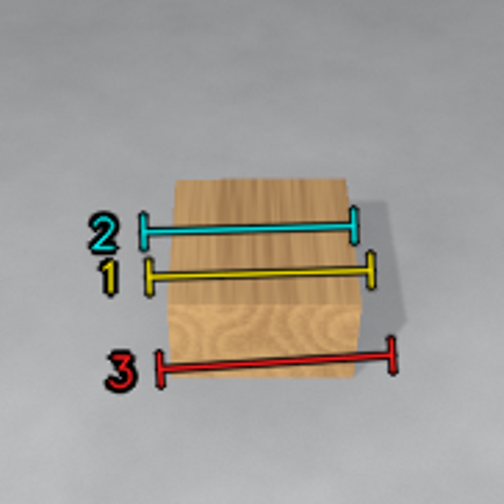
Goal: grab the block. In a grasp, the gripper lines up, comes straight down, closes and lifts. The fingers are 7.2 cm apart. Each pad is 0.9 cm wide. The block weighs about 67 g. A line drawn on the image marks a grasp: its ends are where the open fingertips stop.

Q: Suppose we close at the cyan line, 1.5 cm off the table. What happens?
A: It's held firmly, and lifts cleanly.
